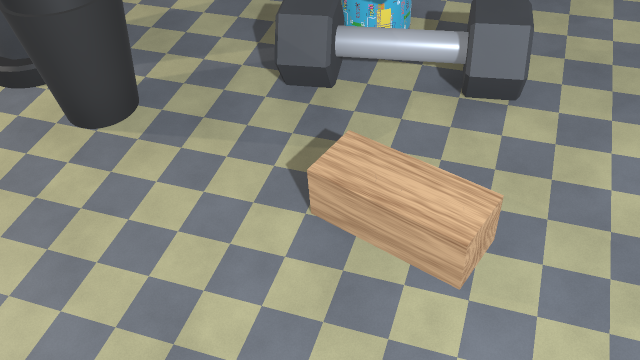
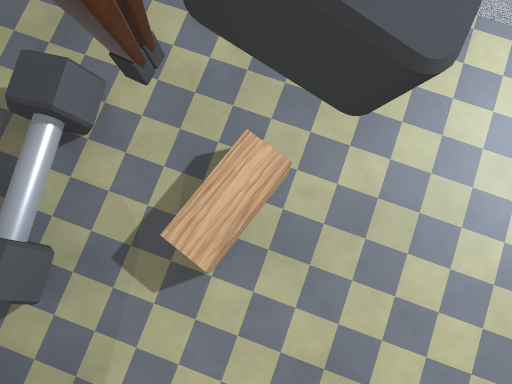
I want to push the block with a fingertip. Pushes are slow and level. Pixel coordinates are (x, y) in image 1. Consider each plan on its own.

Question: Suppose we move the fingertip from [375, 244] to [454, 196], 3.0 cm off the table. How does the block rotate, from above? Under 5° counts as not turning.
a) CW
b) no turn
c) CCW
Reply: c

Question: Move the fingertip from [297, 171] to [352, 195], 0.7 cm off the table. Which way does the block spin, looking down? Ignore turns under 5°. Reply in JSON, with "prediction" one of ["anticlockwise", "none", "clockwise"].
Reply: {"prediction": "none"}

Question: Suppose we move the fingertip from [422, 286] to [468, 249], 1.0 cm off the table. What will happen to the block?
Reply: It slides, and turns counterclockwise by about 30° (seen from above).

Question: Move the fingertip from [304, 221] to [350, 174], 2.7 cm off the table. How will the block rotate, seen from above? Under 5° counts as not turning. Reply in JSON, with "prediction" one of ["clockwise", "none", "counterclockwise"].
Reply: {"prediction": "clockwise"}

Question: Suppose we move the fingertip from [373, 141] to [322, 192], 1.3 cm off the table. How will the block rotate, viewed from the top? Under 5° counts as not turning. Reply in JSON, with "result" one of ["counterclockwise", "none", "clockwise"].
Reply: {"result": "counterclockwise"}

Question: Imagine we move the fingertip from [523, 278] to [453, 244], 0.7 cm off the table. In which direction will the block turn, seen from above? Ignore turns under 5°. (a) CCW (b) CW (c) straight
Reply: c

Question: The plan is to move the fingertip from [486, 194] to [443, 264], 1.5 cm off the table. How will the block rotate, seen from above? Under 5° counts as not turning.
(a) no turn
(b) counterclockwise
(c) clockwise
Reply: c

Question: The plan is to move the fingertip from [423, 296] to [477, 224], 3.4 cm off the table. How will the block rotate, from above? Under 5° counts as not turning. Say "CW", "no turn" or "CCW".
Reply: CCW

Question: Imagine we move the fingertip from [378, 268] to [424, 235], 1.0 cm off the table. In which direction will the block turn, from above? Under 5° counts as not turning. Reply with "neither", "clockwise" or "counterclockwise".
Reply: counterclockwise

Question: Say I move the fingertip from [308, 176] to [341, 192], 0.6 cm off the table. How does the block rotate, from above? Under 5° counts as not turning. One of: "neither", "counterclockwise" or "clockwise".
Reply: neither

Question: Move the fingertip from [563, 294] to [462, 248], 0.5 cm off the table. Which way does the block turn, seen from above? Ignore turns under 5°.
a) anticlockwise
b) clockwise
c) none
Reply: c
